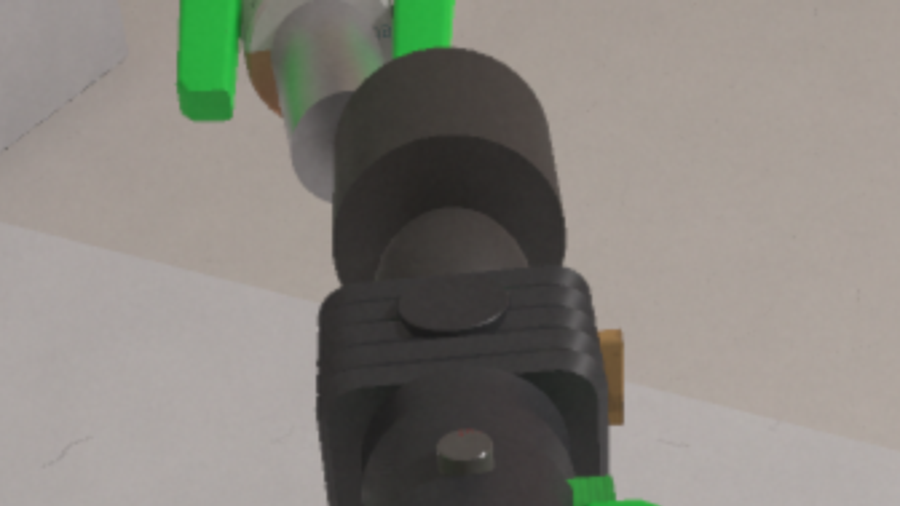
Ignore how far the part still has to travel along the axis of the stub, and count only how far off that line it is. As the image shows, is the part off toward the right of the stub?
Yes
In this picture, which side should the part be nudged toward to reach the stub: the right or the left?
It should be nudged toward the left.
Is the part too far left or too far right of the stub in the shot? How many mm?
Right, 9.5 mm
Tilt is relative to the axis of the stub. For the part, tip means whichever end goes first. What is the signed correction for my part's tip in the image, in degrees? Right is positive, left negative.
-6°
